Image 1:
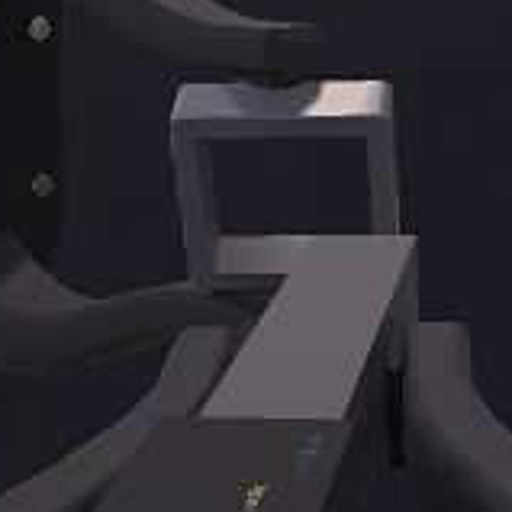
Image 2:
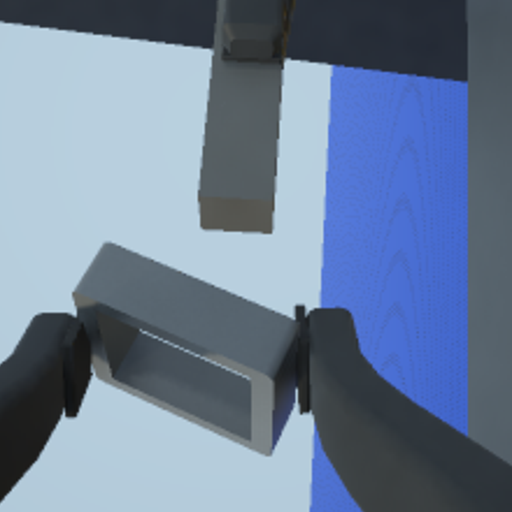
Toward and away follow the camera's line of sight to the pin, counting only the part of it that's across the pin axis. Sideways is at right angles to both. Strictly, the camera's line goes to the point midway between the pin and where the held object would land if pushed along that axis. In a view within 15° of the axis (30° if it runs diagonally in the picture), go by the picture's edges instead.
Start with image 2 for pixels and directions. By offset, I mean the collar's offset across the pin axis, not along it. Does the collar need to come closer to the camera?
No.
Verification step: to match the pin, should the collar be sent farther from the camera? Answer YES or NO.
YES
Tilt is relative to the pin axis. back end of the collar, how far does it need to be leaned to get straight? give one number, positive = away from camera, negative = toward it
+3°
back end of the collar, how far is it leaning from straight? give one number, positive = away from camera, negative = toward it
-3°
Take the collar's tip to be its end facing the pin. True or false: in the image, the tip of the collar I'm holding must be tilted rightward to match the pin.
False
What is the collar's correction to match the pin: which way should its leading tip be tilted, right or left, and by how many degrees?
Left, 22 degrees
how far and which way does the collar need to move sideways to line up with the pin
3.7 mm right
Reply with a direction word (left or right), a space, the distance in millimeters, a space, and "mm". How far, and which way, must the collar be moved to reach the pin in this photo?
right 3.7 mm
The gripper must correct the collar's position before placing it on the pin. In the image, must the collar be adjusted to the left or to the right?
To the right
